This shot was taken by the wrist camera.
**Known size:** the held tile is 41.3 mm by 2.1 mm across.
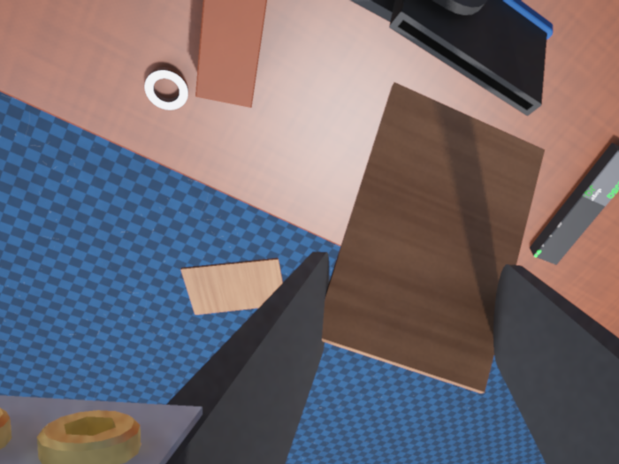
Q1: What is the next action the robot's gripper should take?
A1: Swing the held tile's rear end 7 deg to the right and 11 deg nearer to the camera, pivoting on its tip. Roll it 12 deg clockwise, as seen from its rear end. Shift the held tile 2 mm to the left and 1 mm nearer to the camera. Then guide it straight in.

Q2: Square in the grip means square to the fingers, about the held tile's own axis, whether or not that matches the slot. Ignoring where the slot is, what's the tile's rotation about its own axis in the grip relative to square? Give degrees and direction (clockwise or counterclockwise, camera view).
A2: 15° clockwise

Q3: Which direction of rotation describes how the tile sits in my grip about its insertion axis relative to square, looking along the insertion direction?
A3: Clockwise

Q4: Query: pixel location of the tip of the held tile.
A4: [470, 118]

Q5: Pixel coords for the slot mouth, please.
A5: [469, 67]

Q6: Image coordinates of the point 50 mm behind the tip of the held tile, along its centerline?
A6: [416, 308]

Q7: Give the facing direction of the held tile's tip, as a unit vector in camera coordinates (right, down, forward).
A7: [0.27, -0.94, 0.23]

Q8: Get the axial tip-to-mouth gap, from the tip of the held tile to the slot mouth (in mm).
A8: 15 mm

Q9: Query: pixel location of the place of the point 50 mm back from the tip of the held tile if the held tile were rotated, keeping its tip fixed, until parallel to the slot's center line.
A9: [445, 299]

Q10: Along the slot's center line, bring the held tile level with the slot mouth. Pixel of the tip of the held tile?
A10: [476, 71]

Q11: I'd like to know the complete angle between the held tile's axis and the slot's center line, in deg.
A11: 13 deg
